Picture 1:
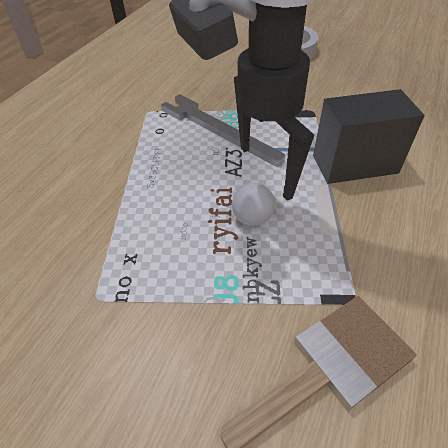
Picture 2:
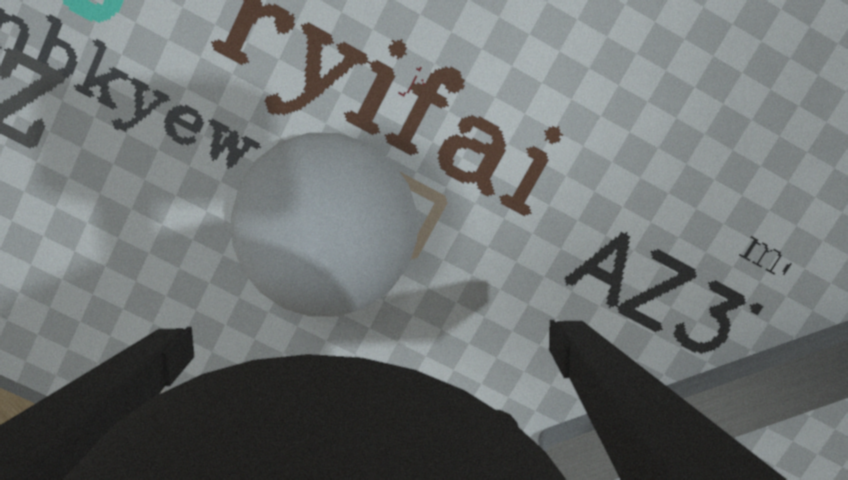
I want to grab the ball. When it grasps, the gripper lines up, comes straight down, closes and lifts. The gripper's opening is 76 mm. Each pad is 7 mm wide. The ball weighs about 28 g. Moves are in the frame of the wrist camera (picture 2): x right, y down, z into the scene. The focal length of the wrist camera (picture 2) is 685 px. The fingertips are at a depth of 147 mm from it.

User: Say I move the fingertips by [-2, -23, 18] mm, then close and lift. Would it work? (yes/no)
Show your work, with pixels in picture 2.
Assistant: Open fingertips: [211, 233] and [527, 228]
Their height above the table: 25 mm
Way in: clear.
The fingers overlap it by 19 mm from their tips.
Width at the pads: 43 mm
Once gripped, the pads press on it about 10° from head-on.
Weight: about 28 g
Center of mass: [325, 224], 2 mm horizontally from the middle of where it's gripped
The pads can hold that.
Answer: yes

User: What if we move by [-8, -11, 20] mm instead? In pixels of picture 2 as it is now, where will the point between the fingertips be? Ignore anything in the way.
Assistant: [345, 280]

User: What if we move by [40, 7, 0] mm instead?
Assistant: [559, 370]
